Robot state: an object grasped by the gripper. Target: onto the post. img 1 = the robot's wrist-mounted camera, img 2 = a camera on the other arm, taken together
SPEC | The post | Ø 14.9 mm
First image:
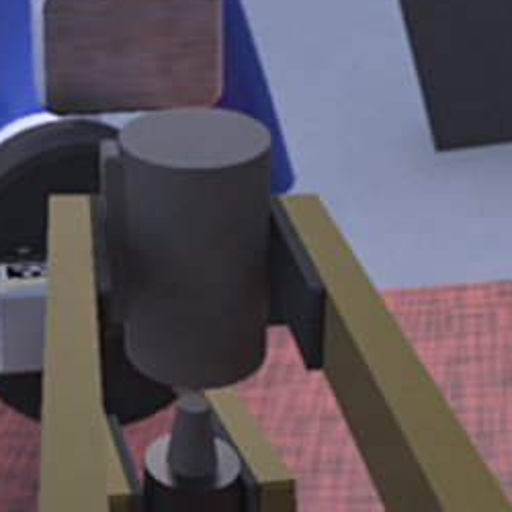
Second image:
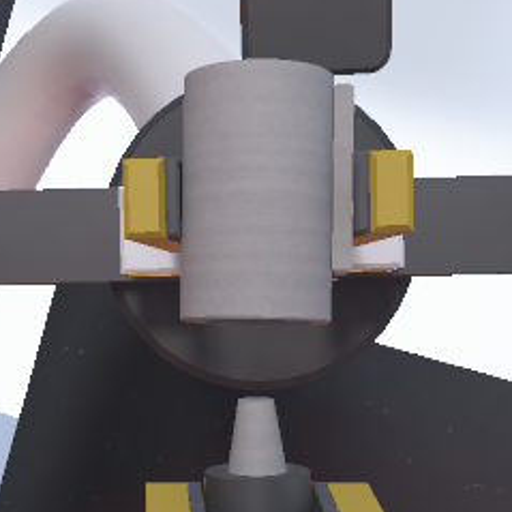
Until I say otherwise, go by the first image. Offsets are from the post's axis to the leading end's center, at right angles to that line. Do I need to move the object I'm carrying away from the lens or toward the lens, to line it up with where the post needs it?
I need to move it away from the lens.
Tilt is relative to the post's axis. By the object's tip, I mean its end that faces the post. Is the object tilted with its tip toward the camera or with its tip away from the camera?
It's tilted 5.1° with its tip away from the camera.
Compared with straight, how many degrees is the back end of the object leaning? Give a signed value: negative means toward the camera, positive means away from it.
-5.1°
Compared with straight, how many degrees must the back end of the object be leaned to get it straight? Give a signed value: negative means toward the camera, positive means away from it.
+5.1°
